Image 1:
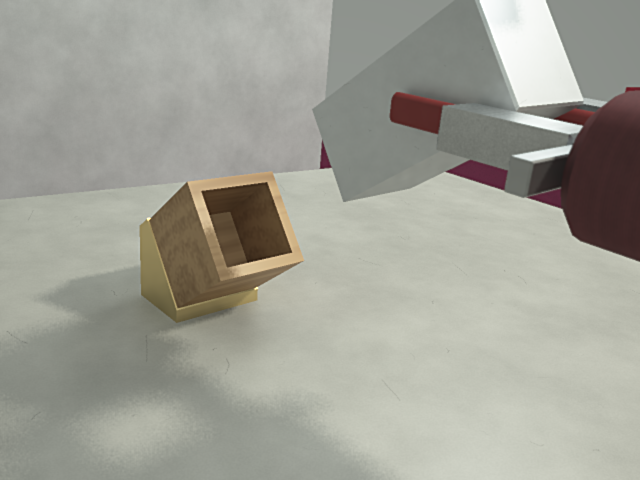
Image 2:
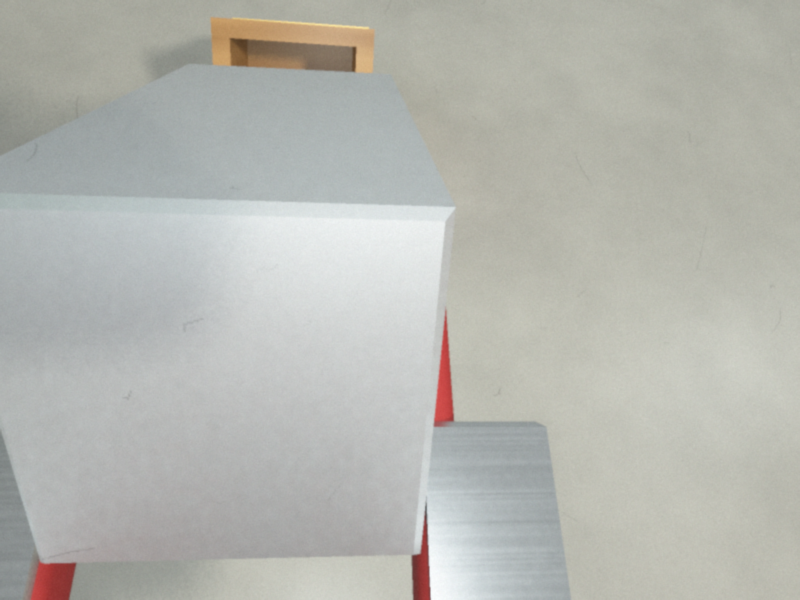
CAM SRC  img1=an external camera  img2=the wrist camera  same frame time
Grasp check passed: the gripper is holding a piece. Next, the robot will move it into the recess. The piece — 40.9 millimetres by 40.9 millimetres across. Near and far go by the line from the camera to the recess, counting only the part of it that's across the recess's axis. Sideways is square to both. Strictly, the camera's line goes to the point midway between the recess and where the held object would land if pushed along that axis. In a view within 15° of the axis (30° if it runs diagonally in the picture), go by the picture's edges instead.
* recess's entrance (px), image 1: (248, 222)
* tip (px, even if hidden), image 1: (361, 151)
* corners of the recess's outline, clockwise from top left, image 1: (201, 190), (267, 181), (292, 252), (226, 267)
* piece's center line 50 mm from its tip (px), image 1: (446, 100)
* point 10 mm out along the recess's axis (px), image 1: (257, 215)
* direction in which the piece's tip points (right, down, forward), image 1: [-0.57, 0.27, 0.77]
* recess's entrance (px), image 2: (293, 107)
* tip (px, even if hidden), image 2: (293, 166)
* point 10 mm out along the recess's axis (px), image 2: (292, 110)
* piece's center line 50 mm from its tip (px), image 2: (267, 254)
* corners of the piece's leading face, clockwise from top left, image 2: (195, 68), (385, 78), (378, 250), (211, 246)
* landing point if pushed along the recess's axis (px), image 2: (309, 115)
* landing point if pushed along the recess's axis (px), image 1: (257, 225)
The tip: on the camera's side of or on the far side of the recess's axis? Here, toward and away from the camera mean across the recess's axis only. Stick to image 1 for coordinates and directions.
far side
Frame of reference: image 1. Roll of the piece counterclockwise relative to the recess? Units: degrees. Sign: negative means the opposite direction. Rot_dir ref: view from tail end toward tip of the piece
1
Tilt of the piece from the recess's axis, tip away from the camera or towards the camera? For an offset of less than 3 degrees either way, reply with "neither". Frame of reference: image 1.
neither
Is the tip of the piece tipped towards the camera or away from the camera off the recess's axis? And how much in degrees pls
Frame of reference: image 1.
away, 2 degrees
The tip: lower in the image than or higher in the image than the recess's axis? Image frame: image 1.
lower
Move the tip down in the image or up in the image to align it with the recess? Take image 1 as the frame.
up
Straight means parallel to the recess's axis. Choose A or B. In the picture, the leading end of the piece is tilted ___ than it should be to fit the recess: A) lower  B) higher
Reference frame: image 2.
B
